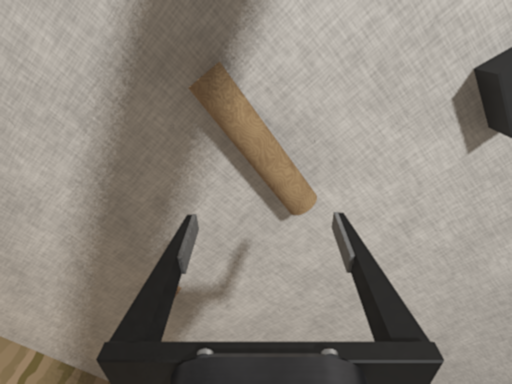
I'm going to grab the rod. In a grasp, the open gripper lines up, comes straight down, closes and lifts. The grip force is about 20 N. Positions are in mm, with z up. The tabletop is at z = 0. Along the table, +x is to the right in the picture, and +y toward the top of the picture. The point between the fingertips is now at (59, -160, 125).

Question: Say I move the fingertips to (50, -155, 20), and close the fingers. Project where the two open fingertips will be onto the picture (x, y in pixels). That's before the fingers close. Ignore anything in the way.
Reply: (210, 140) and (295, 138)

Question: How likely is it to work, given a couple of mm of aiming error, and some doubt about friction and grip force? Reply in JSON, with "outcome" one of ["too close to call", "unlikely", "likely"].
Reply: {"outcome": "unlikely"}
